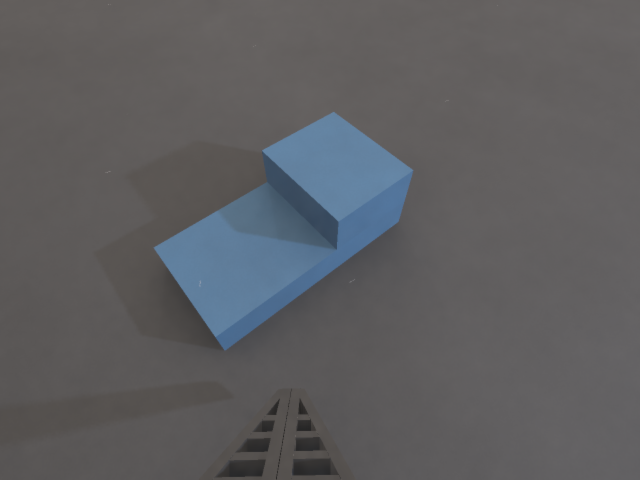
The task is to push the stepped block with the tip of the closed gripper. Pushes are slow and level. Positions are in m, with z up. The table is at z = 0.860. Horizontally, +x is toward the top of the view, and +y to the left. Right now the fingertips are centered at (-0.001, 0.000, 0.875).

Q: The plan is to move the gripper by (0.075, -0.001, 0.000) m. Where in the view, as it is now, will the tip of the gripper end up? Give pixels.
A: (299, 230)

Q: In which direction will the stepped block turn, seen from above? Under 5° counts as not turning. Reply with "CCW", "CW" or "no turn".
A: CW

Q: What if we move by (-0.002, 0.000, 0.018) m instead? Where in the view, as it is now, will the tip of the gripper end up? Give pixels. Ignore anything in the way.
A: (287, 390)

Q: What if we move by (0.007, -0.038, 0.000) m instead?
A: (395, 377)
